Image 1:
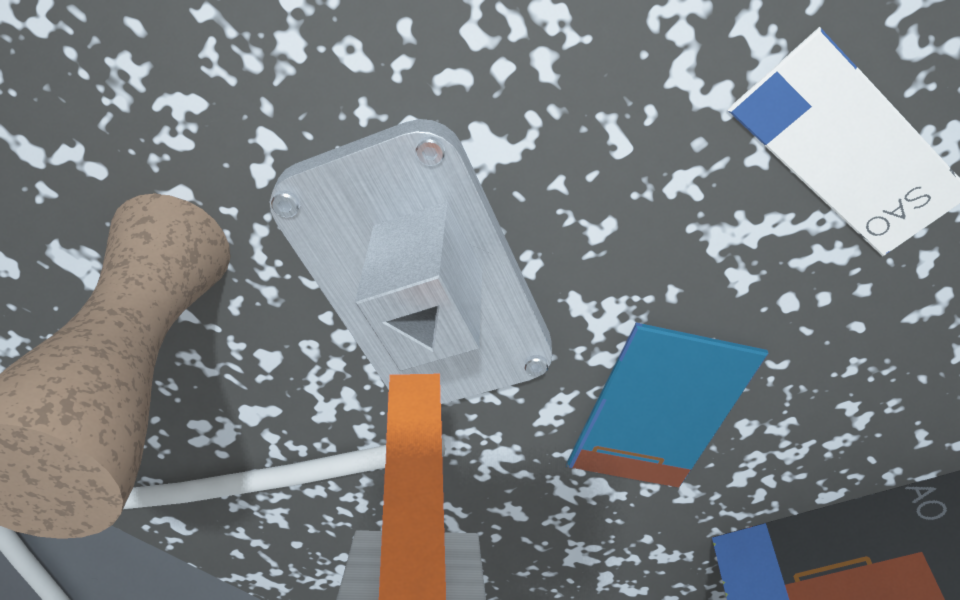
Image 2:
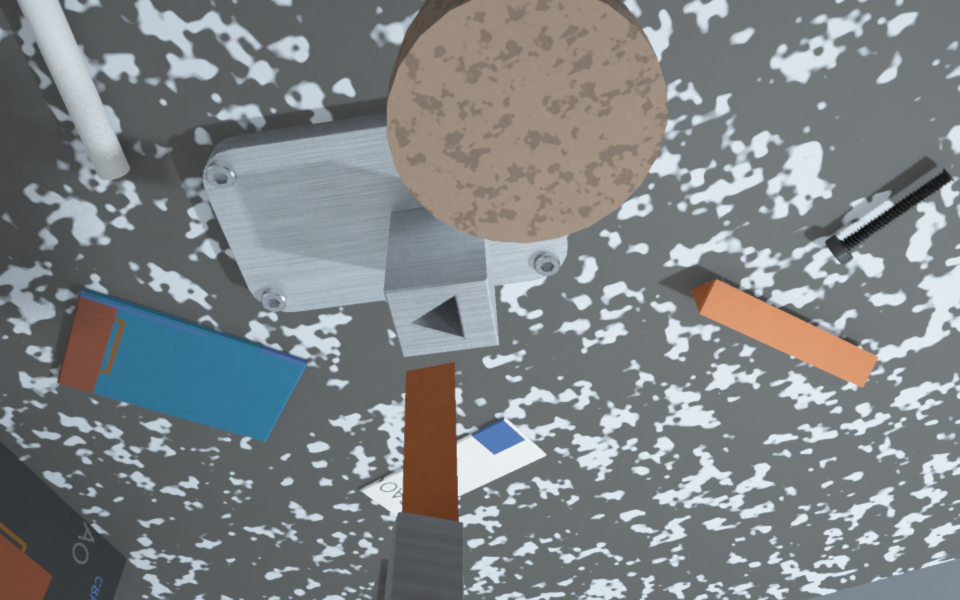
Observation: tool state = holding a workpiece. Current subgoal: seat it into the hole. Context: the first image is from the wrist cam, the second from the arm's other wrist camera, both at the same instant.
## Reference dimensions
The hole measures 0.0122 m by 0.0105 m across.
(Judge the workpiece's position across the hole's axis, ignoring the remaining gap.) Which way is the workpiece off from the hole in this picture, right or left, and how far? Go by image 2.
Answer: Left, 2 mm
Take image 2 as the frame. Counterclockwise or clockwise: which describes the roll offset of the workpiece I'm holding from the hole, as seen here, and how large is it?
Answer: Clockwise, 24°.
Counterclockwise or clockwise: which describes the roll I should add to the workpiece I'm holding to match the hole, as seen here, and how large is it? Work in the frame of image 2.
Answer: Counterclockwise, 24°.
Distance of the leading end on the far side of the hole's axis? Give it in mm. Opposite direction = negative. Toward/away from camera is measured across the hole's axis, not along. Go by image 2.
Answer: 0
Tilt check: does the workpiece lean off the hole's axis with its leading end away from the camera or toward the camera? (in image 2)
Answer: Toward
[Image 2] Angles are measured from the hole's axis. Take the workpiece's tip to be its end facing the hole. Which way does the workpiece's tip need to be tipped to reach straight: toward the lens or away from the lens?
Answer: Away from the lens, by 5°.
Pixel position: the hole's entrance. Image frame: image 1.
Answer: [418, 326]
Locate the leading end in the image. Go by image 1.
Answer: [415, 383]
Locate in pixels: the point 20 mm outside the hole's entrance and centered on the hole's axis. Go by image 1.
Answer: [409, 394]
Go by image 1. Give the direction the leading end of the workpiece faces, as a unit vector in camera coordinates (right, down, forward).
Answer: [-0.06, -0.61, 0.79]
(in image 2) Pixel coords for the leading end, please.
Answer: [434, 373]
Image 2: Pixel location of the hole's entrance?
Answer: [443, 320]
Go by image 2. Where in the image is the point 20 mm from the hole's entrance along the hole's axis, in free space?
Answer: [442, 390]
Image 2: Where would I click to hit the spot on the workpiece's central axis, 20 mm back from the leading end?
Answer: [434, 461]
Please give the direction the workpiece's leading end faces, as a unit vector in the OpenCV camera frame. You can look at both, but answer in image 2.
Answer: [-0.04, -0.72, 0.69]
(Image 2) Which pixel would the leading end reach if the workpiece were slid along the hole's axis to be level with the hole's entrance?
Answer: [435, 321]
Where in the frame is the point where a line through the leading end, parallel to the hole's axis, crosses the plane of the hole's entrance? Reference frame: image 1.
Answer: [421, 332]
